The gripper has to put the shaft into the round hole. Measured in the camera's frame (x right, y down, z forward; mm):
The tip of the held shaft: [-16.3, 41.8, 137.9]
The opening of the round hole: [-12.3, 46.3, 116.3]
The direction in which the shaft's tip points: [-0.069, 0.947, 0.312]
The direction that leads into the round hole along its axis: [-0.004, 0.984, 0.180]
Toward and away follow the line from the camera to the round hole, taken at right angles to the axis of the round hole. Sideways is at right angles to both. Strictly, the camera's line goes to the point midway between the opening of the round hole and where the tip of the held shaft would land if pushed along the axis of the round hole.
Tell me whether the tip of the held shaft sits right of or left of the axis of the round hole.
Left

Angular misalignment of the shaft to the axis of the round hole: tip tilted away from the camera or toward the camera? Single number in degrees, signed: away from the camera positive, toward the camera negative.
+8

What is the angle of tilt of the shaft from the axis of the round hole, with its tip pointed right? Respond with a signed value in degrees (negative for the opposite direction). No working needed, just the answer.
-3

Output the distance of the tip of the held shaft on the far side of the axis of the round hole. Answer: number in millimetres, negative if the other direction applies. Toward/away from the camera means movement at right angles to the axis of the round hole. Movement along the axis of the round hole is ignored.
+22.4
